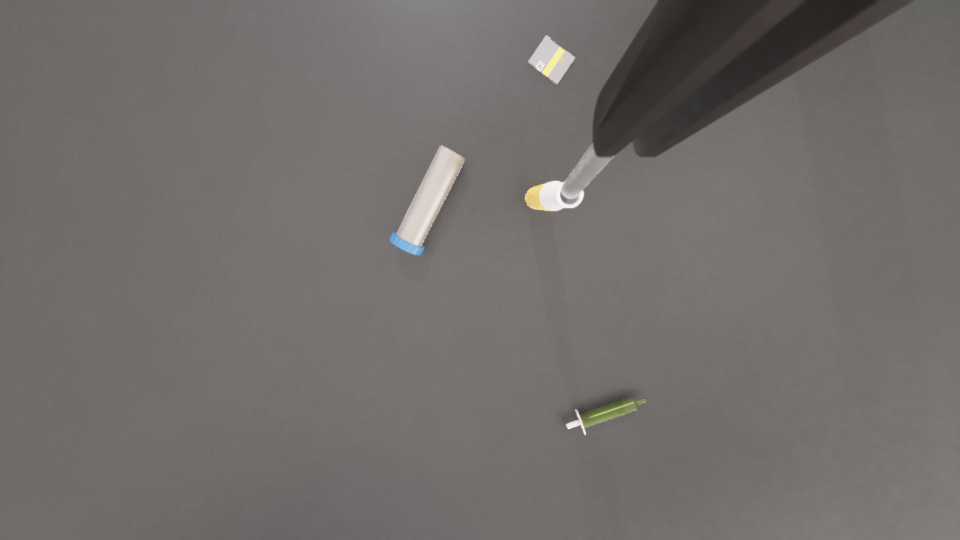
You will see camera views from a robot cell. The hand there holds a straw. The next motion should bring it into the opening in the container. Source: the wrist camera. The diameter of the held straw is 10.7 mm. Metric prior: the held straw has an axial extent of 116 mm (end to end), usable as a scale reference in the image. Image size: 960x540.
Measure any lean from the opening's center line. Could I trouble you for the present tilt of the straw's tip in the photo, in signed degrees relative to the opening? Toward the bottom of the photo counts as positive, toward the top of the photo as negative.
+15.5°

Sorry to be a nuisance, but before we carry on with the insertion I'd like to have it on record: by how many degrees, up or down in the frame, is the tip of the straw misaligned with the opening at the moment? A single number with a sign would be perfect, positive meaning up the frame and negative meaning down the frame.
-15.5°

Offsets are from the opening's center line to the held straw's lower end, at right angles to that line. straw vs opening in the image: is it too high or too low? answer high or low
high

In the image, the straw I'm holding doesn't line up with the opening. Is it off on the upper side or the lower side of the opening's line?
upper

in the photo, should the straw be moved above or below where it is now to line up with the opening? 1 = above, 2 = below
2
